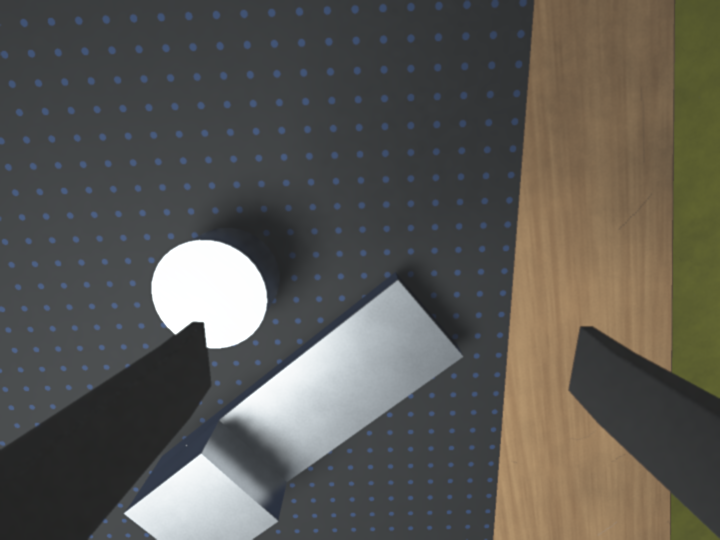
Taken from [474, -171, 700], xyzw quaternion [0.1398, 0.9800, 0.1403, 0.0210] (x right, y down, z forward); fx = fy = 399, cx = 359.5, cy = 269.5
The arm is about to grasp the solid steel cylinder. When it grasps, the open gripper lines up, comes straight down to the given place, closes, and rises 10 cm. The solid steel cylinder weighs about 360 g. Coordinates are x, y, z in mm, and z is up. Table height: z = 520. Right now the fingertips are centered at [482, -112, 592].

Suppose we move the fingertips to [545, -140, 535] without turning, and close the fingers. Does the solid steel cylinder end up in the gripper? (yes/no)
yes

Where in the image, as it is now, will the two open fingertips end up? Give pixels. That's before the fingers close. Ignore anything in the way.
[96, 271] and [351, 274]

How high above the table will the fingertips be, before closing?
15 mm

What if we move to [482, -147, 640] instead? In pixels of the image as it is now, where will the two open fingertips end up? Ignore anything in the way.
[10, 313] and [692, 321]

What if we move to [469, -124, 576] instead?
[246, 289] and [582, 294]
